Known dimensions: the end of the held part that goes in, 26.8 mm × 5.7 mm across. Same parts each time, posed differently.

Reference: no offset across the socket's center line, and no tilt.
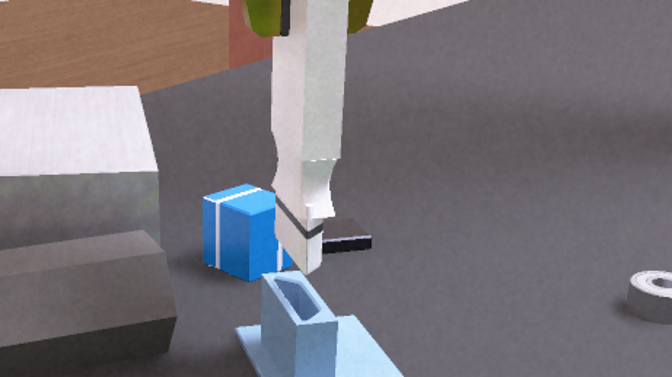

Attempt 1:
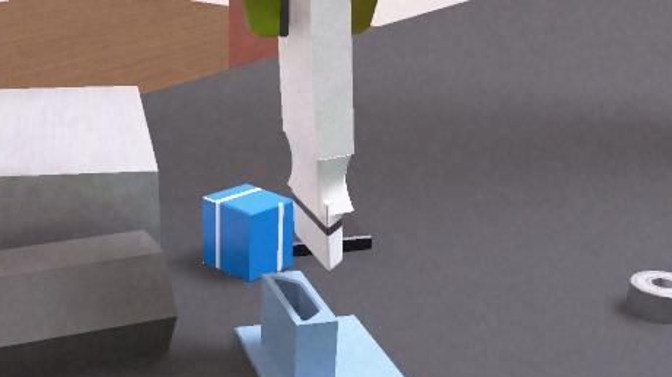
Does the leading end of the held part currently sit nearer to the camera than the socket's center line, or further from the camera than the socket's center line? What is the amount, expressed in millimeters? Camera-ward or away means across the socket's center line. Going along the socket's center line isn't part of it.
further, 5.2 mm
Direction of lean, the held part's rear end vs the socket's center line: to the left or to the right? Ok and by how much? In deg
left, 5°
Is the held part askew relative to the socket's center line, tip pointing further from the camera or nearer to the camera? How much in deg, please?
further, 1°
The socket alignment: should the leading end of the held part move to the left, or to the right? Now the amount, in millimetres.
left, 5.3 mm
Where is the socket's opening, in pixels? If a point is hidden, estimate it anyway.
(298, 296)
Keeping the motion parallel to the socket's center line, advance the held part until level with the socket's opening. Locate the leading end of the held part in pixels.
(319, 288)
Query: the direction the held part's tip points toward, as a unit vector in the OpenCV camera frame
[0.07, 0.87, 0.49]
